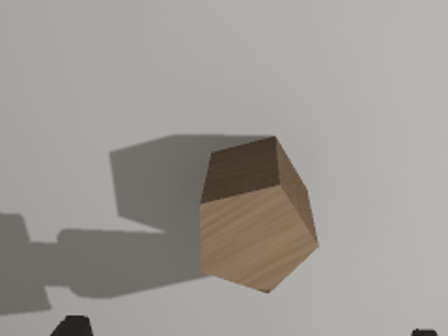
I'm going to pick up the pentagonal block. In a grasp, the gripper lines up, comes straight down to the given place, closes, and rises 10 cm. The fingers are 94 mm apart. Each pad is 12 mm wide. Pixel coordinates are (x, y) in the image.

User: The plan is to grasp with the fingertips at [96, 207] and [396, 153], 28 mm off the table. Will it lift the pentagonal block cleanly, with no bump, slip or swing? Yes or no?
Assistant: Yes
